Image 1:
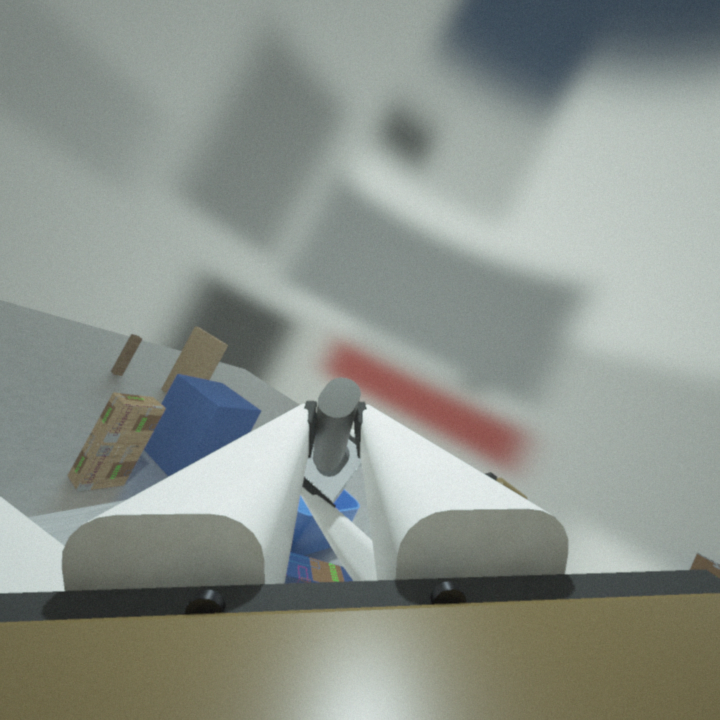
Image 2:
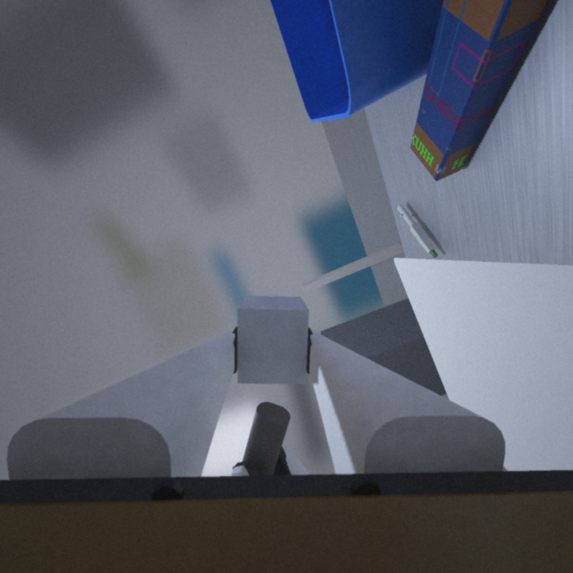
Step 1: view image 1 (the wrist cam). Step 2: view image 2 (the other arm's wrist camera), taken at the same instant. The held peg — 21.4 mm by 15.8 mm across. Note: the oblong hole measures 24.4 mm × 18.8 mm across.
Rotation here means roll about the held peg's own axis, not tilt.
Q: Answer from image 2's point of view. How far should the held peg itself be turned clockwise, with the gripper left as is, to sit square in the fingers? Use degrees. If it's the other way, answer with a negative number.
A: 27

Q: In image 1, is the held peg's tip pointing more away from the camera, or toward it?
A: Away

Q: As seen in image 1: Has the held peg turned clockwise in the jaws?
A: Yes
